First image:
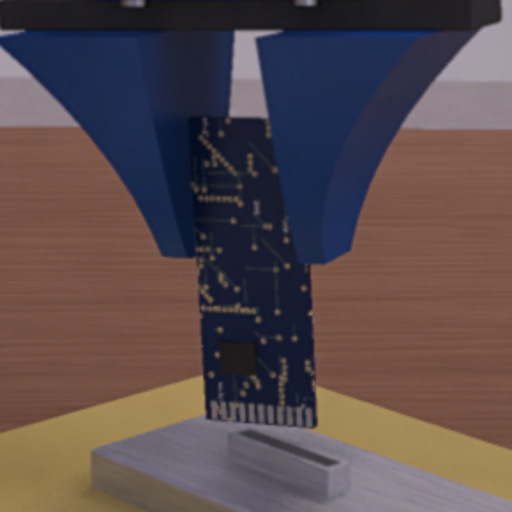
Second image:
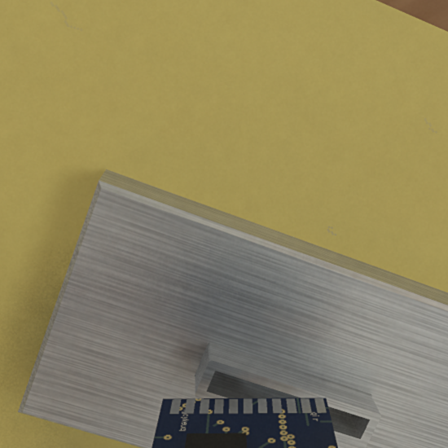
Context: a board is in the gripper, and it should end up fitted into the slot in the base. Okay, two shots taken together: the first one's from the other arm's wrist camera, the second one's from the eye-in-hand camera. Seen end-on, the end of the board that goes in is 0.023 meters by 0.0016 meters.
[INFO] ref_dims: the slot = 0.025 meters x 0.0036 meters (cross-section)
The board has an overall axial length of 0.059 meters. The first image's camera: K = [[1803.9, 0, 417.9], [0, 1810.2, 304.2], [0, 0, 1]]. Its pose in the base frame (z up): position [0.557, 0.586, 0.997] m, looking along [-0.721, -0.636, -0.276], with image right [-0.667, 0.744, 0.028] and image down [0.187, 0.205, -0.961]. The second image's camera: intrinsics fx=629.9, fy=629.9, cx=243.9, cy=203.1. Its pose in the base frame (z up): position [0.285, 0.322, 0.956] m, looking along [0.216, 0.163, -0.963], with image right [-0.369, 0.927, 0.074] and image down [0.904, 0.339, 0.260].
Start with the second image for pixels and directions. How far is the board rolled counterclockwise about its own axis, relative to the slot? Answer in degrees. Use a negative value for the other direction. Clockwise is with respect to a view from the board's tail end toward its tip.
21.9

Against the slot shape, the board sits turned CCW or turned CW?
CCW

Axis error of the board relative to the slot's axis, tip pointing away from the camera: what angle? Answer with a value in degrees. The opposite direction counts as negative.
2.1

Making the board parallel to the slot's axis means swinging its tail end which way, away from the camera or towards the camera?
away

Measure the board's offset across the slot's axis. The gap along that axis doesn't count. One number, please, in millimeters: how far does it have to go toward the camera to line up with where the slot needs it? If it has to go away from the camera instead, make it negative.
-3.9 mm

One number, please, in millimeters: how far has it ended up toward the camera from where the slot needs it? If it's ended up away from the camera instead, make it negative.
+3.9 mm

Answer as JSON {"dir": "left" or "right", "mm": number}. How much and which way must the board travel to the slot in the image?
{"dir": "right", "mm": 6.3}

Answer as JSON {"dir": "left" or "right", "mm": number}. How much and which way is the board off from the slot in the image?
{"dir": "left", "mm": 6.3}

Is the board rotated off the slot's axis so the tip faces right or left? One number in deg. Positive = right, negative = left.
3.8

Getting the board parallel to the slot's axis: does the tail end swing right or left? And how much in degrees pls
right, 3.8 degrees
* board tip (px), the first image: (261, 423)
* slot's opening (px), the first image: (288, 447)
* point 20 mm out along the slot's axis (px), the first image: (288, 347)
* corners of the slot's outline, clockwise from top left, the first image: (236, 433), (250, 429), (341, 462), (328, 467)
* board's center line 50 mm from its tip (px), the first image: (247, 166)
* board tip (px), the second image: (244, 402)
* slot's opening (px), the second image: (289, 405)
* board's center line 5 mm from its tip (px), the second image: (244, 422)
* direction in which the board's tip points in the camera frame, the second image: [0.00, -0.24, 0.97]
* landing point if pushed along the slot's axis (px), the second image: (243, 391)
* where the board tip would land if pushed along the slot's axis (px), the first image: (261, 437)

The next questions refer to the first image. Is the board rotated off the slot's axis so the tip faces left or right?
right

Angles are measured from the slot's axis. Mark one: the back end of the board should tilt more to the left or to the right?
right
